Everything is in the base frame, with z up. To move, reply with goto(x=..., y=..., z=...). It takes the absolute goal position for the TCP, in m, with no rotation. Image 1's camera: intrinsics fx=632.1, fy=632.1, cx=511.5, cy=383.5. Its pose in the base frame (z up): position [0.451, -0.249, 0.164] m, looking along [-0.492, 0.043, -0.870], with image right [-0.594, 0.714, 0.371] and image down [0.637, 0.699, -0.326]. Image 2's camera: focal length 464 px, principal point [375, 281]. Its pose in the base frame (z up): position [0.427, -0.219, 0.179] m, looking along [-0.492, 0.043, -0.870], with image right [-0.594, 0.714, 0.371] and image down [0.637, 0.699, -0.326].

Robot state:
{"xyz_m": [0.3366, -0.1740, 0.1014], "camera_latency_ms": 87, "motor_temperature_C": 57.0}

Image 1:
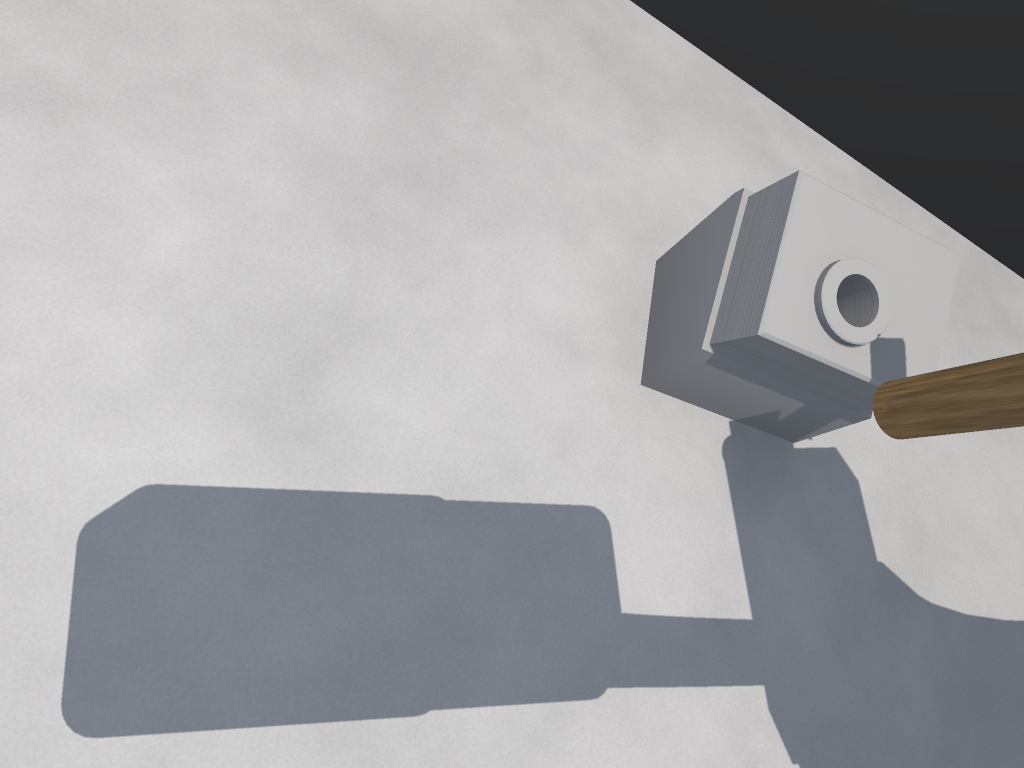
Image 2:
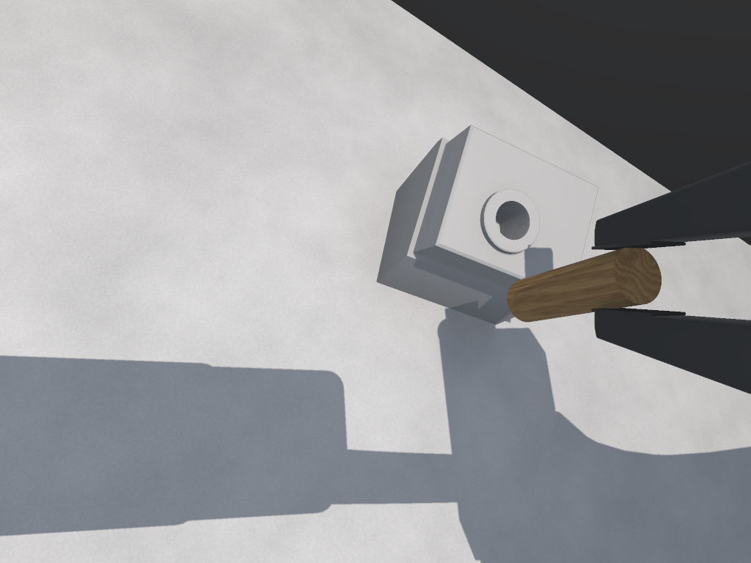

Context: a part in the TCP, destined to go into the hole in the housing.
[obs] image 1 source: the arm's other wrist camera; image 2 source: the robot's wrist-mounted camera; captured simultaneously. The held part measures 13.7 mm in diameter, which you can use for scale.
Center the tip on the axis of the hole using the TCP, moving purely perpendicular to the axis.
goto(x=0.3127, y=-0.1895, z=0.1098)
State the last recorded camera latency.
87 ms
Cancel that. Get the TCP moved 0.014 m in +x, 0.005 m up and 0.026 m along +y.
goto(x=0.3506, y=-0.1480, z=0.1064)
